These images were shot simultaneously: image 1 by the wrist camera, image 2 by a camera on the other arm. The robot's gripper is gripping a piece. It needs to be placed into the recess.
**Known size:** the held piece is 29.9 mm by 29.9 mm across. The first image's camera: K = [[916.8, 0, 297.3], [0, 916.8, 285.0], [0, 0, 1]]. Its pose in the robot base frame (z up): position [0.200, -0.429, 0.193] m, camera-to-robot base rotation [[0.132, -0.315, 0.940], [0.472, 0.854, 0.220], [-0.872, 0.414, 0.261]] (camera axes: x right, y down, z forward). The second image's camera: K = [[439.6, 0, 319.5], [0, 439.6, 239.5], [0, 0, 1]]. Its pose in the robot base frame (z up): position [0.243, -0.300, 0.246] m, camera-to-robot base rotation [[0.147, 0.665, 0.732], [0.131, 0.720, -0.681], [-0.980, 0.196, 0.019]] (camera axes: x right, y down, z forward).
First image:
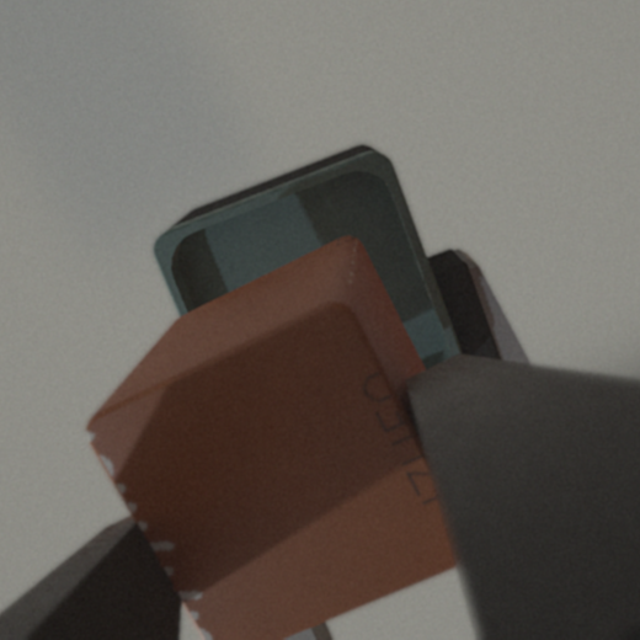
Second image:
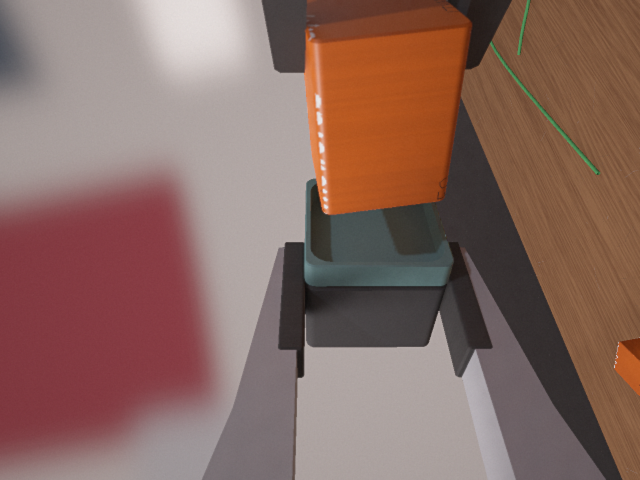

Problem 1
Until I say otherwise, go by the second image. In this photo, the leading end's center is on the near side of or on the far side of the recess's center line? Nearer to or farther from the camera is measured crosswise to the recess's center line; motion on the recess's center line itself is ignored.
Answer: Near side

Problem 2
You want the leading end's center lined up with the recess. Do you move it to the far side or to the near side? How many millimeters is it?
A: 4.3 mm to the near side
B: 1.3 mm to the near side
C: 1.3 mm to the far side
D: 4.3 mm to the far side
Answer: D

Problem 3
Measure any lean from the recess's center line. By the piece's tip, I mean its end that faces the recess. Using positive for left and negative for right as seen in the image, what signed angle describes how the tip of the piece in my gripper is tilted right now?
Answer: -4°

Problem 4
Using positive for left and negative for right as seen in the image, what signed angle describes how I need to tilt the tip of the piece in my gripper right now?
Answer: 4°

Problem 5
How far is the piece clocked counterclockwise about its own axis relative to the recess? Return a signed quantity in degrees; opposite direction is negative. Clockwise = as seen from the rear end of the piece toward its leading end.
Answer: 6

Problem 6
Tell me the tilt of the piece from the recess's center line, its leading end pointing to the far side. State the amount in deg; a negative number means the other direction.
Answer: 1

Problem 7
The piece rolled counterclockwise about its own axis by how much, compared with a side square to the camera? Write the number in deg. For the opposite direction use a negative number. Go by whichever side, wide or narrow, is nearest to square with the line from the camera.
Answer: 12

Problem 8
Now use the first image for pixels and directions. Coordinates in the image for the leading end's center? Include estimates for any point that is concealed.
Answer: [308, 369]

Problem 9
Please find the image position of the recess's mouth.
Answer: [311, 311]

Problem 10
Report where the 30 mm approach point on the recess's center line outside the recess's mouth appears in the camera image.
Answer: [311, 362]

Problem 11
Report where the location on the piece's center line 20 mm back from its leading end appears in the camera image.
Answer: [295, 420]

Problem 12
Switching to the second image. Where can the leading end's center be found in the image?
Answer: [372, 174]

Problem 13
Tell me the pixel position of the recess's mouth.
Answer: [373, 217]

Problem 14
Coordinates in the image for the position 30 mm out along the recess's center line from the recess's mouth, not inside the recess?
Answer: [384, 125]

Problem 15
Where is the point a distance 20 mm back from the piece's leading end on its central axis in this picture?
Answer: [374, 102]

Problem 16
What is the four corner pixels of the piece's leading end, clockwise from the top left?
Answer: [312, 151], [412, 139], [444, 200], [325, 215]

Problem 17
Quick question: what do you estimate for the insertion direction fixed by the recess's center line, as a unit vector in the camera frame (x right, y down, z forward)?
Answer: [-0.01, 0.73, 0.68]

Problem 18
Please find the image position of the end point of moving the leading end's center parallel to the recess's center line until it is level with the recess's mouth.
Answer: [367, 225]

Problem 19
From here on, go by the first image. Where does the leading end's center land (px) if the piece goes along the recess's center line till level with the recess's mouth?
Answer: [308, 338]

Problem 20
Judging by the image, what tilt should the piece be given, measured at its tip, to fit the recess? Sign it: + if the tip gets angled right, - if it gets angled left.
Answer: -4°

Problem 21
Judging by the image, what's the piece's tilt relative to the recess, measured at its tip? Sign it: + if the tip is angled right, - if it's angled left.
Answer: 4°

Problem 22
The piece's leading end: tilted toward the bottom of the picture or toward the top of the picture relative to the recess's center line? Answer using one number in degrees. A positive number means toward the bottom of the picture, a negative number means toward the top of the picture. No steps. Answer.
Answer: -2

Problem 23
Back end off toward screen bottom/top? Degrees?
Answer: Toward screen bottom, 2°
